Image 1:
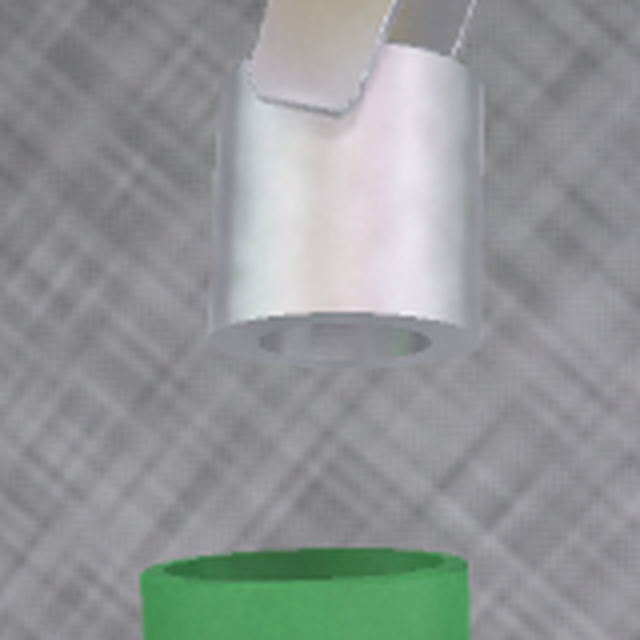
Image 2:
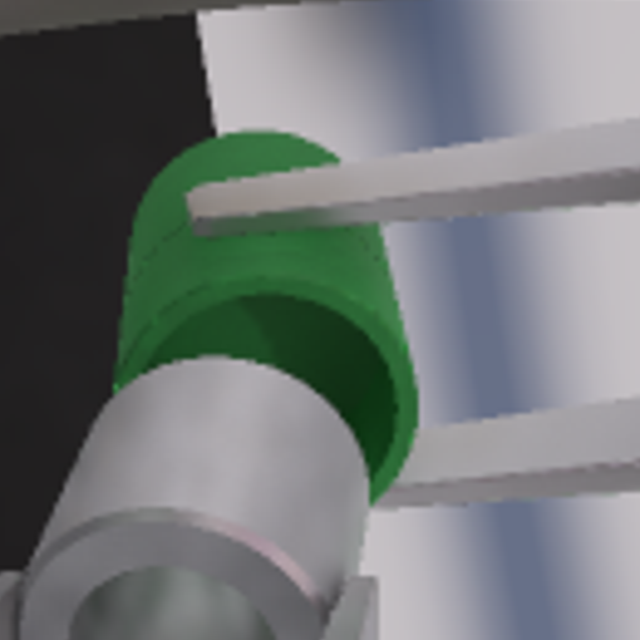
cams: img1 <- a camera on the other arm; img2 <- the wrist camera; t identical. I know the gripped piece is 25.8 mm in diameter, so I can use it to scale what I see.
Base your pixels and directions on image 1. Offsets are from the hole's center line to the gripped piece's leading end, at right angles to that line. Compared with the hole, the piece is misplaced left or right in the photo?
Right
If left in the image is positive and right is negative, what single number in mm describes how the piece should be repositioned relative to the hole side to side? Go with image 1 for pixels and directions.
+4 mm
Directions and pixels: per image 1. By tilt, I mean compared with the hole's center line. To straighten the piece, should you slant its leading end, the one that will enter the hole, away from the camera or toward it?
away
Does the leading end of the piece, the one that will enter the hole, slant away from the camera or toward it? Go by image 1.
toward
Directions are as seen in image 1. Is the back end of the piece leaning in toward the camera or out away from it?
away
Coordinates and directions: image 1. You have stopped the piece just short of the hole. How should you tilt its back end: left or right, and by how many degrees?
Left, 2°
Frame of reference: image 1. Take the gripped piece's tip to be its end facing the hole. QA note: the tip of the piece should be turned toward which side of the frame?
Right
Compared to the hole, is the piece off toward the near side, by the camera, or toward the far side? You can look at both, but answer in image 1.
Toward the far side, 3 mm.
